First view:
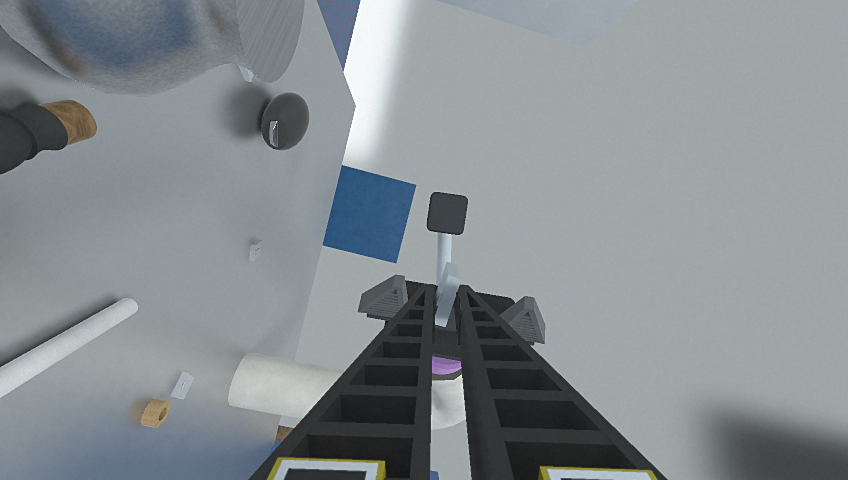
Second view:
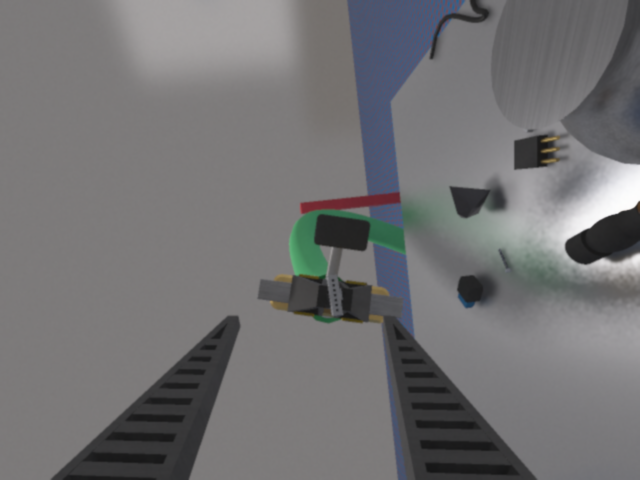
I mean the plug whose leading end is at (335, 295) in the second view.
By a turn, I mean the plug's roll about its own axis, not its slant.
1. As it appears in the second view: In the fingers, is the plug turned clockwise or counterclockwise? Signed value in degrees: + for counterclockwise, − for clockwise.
15

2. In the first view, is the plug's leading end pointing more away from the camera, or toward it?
away
